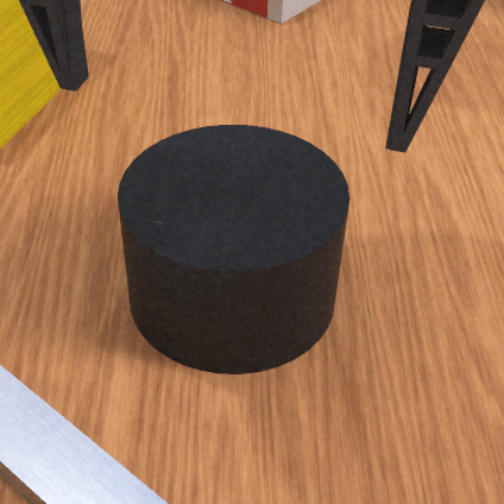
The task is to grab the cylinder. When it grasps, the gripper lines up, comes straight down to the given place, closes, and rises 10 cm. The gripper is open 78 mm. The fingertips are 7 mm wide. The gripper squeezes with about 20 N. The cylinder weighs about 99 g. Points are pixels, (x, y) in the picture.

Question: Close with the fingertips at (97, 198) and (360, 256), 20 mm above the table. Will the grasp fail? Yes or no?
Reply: No
